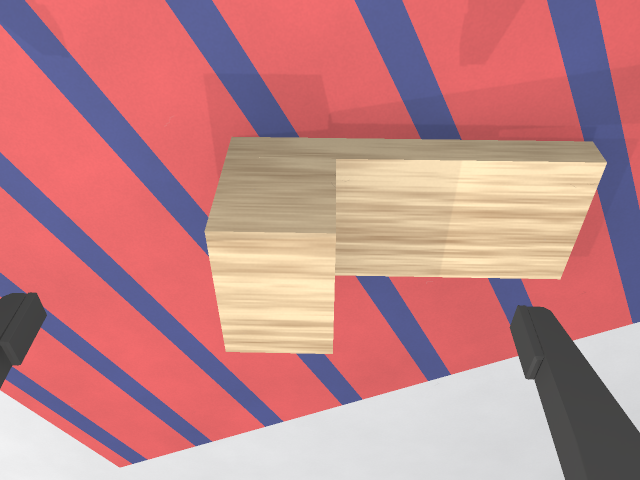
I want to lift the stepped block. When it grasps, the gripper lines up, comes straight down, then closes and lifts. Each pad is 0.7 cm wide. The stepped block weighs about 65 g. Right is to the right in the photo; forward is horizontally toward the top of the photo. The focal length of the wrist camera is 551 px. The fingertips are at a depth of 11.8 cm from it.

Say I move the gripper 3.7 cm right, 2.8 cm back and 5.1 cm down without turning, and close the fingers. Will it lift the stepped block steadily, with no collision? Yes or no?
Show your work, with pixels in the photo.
Open fingertips: (253, 246) and (572, 254)
Their height above the table: 1.6 cm
Way in: a finger hits the stepped block at (237, 322).
Answer: No
